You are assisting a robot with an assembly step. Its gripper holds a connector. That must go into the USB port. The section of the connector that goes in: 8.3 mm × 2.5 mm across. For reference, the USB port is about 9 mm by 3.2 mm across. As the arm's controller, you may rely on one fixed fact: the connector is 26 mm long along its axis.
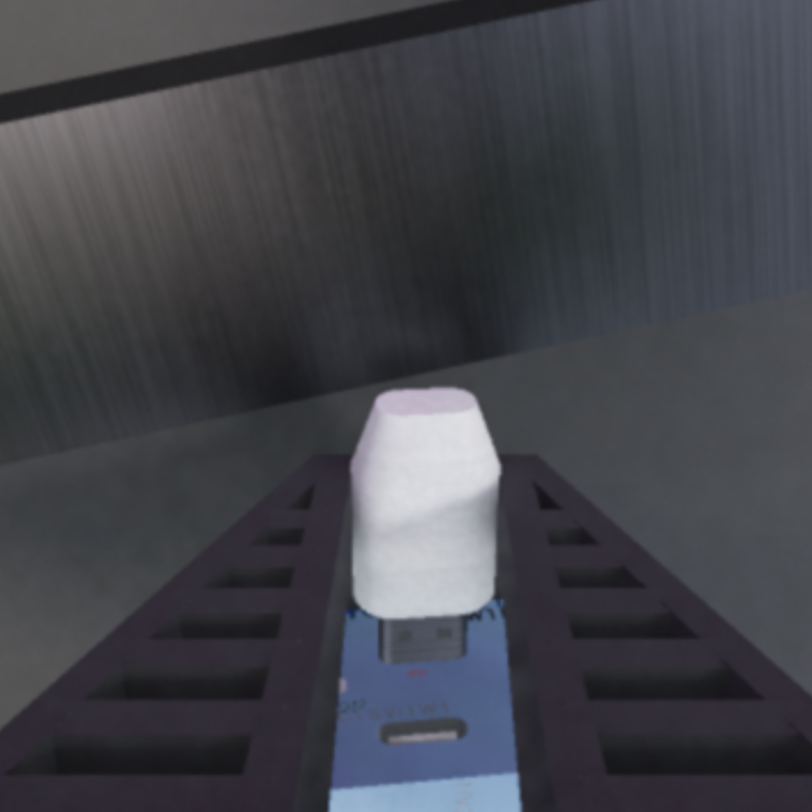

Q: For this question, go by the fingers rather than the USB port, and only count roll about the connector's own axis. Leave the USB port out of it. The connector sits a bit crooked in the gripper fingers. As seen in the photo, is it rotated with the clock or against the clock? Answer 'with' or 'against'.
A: against
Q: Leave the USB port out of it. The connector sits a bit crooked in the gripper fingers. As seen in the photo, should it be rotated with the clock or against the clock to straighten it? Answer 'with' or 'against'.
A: with
